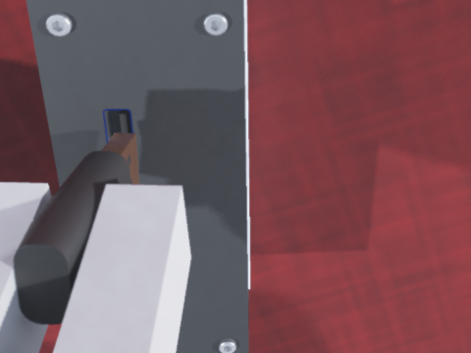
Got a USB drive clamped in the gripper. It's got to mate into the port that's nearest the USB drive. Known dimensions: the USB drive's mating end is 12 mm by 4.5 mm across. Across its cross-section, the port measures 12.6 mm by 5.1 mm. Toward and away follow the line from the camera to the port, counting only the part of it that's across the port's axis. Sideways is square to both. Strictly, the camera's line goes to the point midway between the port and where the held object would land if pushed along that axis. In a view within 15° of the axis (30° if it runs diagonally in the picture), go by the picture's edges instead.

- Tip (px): (127, 159)
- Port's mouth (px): (119, 135)
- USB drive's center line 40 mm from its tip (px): (45, 281)
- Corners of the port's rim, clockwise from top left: (104, 110), (129, 109), (134, 159), (110, 160)
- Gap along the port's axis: 5.4 mm
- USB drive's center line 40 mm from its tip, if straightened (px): (83, 313)
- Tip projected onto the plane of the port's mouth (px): (131, 144)

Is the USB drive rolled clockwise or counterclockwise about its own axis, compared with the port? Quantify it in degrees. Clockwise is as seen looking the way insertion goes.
0°

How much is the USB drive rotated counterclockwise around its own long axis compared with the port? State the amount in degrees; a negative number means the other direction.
0

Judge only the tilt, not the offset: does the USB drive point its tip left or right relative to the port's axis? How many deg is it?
Right, 9°

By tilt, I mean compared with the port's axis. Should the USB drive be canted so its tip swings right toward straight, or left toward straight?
Left

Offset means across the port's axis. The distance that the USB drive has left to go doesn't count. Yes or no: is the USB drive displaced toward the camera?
No

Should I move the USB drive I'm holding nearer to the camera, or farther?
I should move it nearer.

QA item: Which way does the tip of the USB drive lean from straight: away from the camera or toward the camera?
The tip leans 6° away from the camera.

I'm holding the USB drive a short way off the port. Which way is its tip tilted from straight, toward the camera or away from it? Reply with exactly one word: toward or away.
away
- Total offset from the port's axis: 3.3 mm
